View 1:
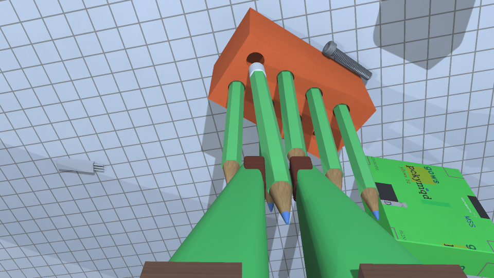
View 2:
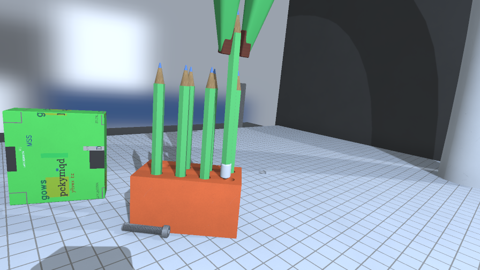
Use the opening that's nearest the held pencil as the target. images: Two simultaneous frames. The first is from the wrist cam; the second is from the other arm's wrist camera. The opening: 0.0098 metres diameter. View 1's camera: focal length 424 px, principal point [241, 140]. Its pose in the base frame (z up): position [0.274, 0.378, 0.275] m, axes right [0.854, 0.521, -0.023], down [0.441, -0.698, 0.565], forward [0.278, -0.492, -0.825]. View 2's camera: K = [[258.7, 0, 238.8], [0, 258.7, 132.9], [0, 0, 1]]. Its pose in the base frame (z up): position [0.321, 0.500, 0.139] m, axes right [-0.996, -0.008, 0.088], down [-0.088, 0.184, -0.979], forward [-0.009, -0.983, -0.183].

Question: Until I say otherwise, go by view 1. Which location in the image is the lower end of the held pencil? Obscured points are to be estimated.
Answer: [256, 69]
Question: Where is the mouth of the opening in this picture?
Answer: [255, 60]
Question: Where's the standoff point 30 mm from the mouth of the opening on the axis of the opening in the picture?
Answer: [255, 86]
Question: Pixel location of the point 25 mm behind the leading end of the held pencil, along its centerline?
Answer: [259, 86]
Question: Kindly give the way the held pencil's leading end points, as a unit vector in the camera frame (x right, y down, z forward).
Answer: [-0.04, -0.49, 0.87]
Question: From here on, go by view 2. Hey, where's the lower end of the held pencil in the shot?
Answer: [225, 176]
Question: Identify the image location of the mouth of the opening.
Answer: [228, 179]
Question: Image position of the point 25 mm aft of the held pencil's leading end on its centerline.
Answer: [227, 148]
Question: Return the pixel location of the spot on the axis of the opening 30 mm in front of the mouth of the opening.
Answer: [231, 143]
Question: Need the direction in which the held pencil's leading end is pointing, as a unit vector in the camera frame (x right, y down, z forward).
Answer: [-0.08, 0.95, 0.29]
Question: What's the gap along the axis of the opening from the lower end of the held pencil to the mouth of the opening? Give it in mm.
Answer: 0.5 mm
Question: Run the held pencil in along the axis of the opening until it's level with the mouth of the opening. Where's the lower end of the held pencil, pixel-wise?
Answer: [225, 177]
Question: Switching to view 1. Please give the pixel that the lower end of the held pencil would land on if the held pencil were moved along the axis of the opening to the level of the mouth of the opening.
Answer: [256, 69]
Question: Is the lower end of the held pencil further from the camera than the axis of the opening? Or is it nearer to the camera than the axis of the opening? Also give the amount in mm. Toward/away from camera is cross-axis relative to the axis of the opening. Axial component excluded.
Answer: 4.8 mm further
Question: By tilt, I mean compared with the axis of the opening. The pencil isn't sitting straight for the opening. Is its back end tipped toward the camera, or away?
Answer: Toward
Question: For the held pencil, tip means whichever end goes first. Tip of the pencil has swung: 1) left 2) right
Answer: 1
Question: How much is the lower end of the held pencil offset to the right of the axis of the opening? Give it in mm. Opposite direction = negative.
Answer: 0.5
